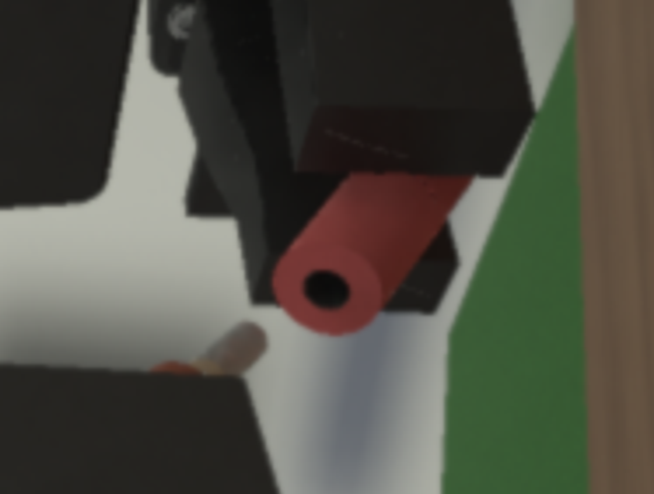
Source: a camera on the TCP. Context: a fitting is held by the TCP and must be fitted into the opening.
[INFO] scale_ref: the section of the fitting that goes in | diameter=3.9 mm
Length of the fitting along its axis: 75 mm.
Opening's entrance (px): (326, 290)
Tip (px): (248, 340)
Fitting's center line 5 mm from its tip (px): (221, 364)
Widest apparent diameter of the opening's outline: 45 px
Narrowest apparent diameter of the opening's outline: 36 px
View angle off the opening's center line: 39°
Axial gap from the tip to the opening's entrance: 11 mm
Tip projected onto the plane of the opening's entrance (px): (299, 275)
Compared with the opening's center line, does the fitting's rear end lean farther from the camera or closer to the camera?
Closer
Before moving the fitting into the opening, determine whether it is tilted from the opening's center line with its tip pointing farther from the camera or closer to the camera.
Farther
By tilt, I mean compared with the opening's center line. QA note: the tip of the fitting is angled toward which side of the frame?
Right
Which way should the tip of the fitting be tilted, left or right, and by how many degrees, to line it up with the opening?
Left, 6 degrees
